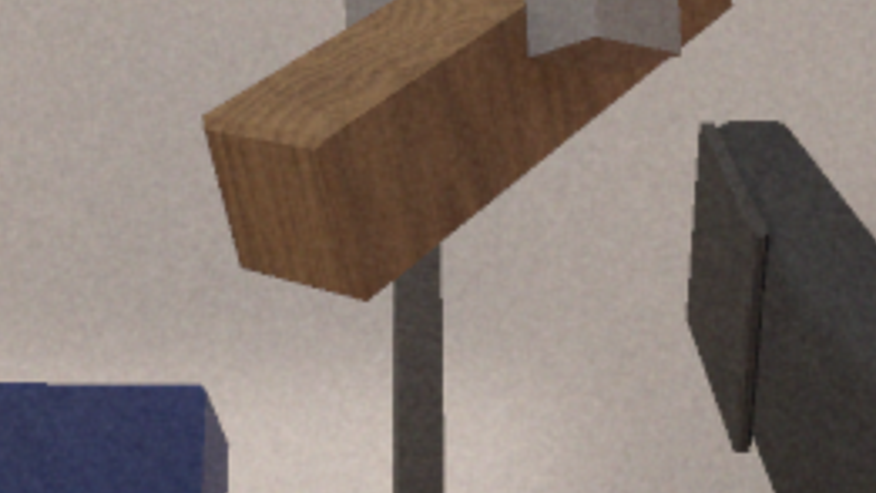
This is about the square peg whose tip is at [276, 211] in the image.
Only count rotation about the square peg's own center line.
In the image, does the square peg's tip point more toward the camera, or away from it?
Toward
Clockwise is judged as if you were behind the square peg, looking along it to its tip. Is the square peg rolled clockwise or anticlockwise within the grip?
Anticlockwise
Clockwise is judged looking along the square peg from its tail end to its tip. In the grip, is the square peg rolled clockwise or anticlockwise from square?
Anticlockwise
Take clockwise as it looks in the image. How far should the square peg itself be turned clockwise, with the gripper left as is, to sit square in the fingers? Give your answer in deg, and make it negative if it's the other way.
-20
